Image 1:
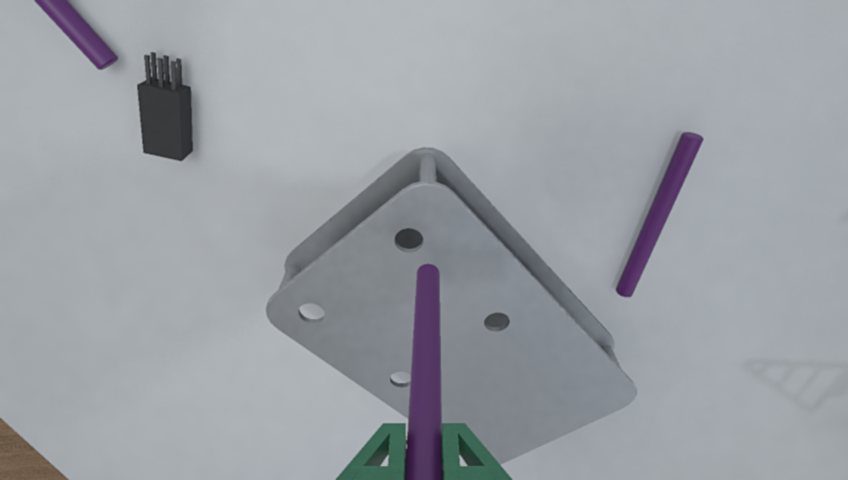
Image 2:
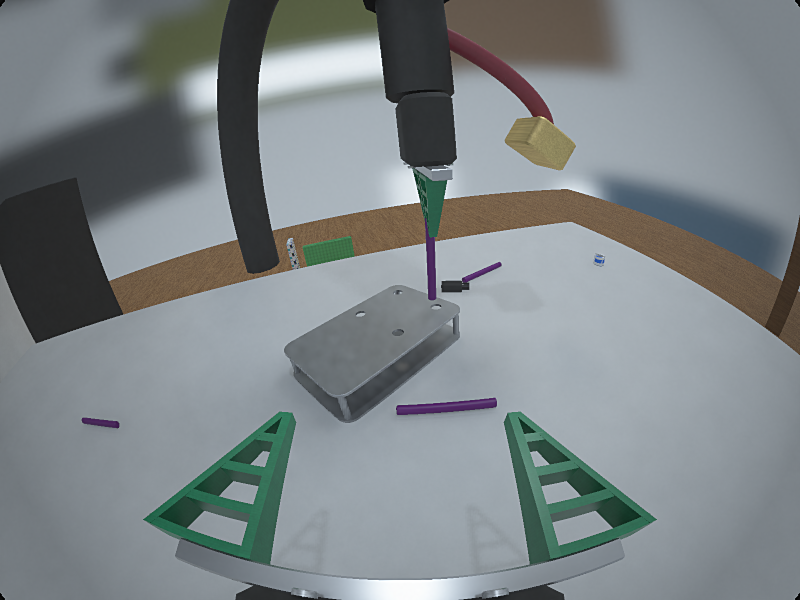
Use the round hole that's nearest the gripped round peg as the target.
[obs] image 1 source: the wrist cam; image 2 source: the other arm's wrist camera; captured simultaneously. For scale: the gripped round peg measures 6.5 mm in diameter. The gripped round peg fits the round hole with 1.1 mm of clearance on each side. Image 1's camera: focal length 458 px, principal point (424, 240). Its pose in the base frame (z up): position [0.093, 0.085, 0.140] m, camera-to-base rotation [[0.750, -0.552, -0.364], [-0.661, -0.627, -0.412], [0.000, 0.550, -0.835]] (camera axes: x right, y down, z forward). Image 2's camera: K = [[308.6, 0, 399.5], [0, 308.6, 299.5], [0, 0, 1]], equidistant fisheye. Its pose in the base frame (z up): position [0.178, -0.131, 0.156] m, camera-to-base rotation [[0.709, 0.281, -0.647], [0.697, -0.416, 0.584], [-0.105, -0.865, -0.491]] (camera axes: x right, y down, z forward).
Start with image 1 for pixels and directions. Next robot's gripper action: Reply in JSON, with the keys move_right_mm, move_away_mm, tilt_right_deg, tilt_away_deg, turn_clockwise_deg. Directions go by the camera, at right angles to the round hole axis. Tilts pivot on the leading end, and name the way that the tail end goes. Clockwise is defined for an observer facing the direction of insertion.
{"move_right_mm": -5.7, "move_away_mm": -3.3, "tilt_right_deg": 1, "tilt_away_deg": 2, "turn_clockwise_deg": 0}
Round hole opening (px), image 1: (408, 240)
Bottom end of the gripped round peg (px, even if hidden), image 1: (428, 272)
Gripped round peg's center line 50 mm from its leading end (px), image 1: (424, 427)
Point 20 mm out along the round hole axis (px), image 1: (406, 283)
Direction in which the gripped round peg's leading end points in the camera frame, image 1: [0.02, -0.52, 0.85]
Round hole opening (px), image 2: (436, 306)
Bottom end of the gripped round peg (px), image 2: (432, 298)
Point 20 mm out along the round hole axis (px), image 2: (434, 284)
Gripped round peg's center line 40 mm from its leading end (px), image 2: (430, 249)
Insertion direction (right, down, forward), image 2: [0.10, 0.86, 0.49]
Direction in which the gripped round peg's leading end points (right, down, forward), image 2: [0.07, 0.88, 0.47]
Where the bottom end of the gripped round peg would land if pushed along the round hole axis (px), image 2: (433, 310)
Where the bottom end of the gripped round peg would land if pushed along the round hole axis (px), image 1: (427, 250)

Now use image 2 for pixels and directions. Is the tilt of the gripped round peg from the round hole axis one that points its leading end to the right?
No

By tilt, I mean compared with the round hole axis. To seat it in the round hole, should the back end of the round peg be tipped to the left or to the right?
left
